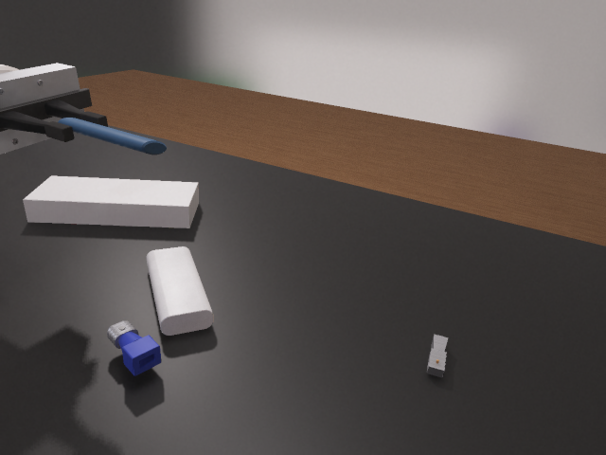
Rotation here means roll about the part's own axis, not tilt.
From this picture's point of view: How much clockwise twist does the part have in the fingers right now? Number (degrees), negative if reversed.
+20

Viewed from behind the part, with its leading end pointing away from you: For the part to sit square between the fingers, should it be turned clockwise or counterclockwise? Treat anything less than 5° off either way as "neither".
Clockwise

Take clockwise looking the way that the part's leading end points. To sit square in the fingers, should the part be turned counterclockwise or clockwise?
Clockwise

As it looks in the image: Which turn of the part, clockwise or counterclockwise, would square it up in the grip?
Counterclockwise
